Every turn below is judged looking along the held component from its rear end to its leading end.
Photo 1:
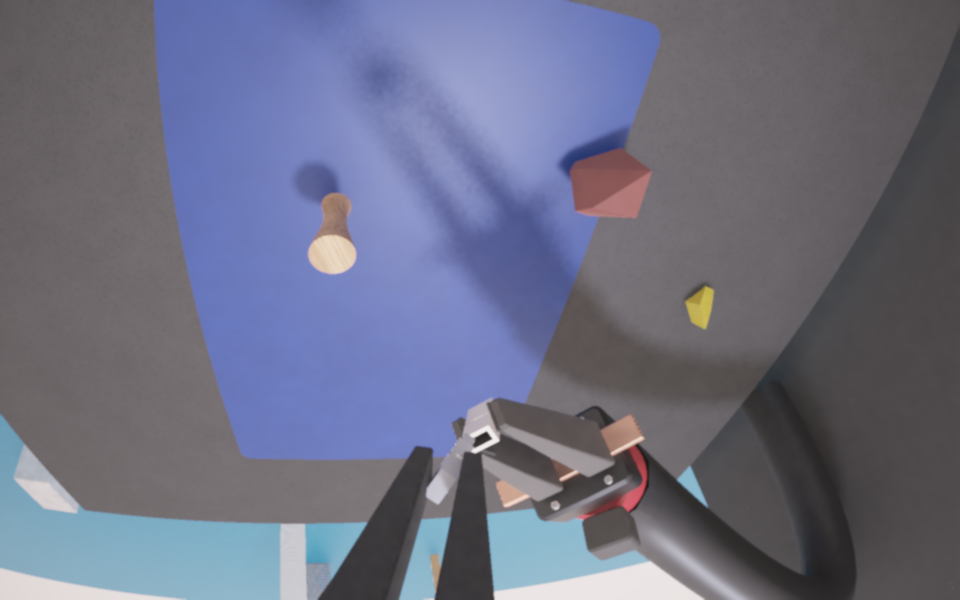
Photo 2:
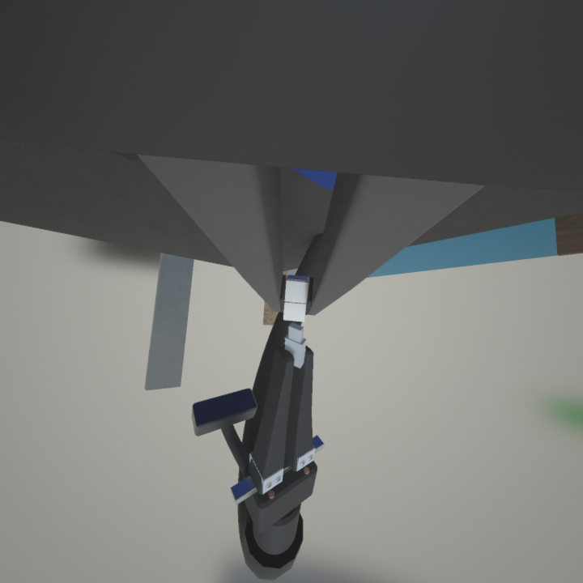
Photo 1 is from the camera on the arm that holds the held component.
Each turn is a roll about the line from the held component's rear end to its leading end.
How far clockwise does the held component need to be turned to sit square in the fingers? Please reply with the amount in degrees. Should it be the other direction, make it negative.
-27
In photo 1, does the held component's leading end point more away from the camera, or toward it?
away
